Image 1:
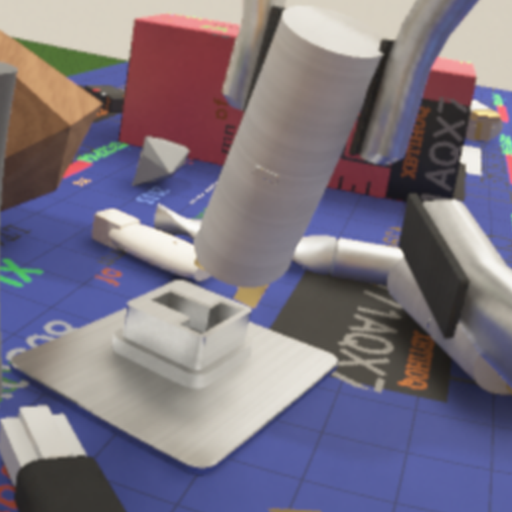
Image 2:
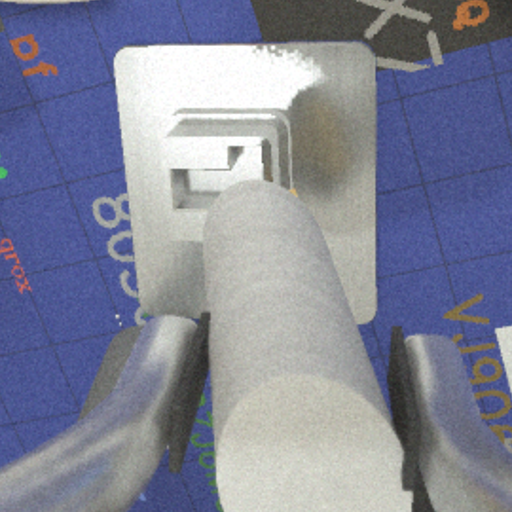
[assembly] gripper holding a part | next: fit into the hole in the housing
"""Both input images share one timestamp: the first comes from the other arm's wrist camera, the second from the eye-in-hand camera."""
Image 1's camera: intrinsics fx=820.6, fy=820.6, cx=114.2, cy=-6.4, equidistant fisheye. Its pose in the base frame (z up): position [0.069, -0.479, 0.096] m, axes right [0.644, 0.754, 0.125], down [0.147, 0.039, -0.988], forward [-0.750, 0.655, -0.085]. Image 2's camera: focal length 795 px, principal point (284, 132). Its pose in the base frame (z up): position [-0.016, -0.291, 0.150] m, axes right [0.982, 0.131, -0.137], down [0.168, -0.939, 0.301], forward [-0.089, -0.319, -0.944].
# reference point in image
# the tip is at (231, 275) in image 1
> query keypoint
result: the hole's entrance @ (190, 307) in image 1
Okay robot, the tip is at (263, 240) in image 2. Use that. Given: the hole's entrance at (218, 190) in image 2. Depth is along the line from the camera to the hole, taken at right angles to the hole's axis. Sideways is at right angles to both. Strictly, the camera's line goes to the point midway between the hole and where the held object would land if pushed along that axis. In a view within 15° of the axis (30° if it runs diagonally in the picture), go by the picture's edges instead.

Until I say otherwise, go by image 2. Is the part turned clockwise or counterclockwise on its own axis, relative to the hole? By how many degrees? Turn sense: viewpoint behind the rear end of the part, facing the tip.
15° counterclockwise

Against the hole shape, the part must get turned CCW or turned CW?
CW

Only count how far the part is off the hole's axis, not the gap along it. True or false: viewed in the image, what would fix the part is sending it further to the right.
False
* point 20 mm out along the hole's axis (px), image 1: (204, 225)
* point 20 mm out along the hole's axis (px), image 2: (191, 235)
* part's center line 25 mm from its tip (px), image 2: (281, 322)
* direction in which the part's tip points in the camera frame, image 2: [-0.12, -0.34, 0.93]
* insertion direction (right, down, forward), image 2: [0.14, -0.30, 0.94]
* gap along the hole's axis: 13 mm
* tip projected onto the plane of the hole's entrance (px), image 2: (274, 211)
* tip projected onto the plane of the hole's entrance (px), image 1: (220, 329)

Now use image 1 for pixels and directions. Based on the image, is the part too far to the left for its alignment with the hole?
No

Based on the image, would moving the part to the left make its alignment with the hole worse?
No
